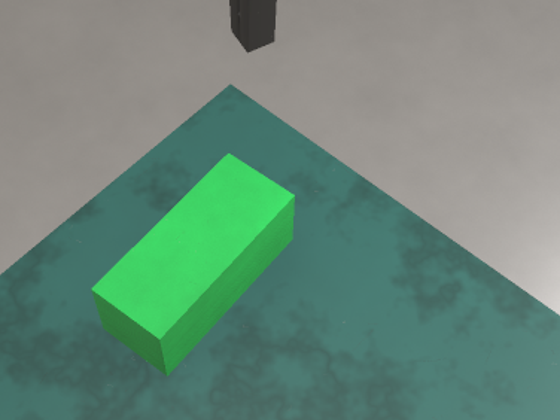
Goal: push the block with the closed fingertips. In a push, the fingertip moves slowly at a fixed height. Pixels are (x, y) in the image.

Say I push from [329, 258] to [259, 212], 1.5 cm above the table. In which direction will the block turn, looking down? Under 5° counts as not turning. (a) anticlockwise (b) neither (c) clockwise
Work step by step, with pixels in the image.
In the image, it goes mostly left.
The center of mass is at [198, 262]. Projected to the push's height, it's at [199, 270].
The push's line passes above the center of mass.
Pushing left, above the center of mass, turns it counterclockwise.
Answer: a
